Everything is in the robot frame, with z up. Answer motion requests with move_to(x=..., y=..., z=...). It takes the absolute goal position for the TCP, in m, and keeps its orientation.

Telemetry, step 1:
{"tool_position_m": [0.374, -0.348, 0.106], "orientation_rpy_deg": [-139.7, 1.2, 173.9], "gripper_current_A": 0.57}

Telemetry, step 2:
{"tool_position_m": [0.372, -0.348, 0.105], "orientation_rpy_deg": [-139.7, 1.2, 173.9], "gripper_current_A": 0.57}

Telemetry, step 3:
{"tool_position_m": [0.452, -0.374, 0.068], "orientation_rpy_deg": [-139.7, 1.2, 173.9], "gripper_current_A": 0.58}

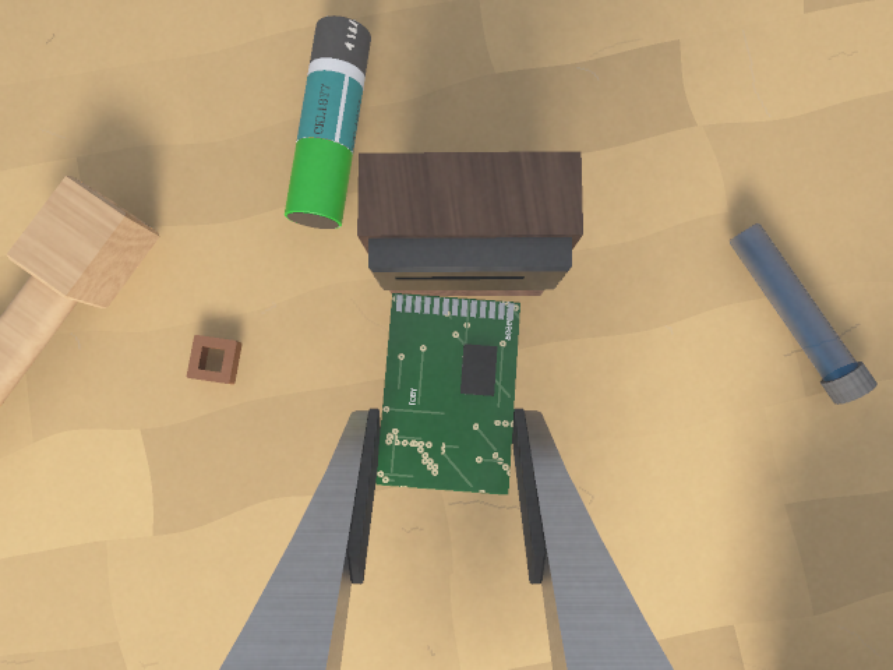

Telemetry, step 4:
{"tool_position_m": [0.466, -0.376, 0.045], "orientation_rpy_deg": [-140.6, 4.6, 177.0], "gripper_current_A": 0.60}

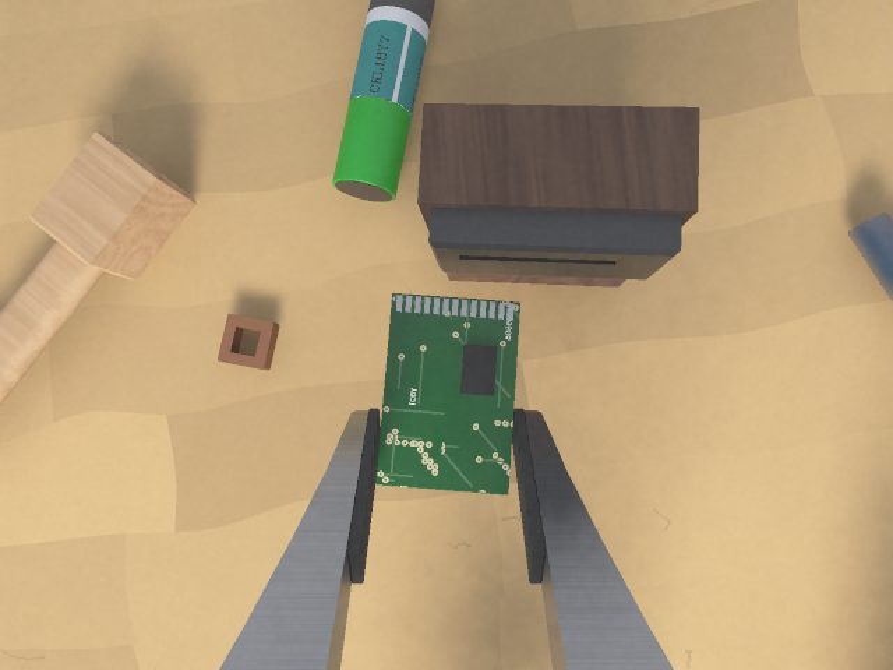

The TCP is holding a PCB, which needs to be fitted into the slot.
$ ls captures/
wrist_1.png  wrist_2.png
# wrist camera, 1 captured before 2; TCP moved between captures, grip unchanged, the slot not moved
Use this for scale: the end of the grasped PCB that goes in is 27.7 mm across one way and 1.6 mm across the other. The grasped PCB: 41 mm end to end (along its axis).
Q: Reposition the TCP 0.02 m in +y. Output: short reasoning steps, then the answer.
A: Now at [0.466, -0.376, 0.045]
Move by [0.000, 0.020, 0.000]
x: 0.466 + 0.000 = 0.466
y: -0.376 + 0.020 = -0.356
z: 0.045 + 0.000 = 0.045
Answer: move_to(x=0.466, y=-0.356, z=0.045)
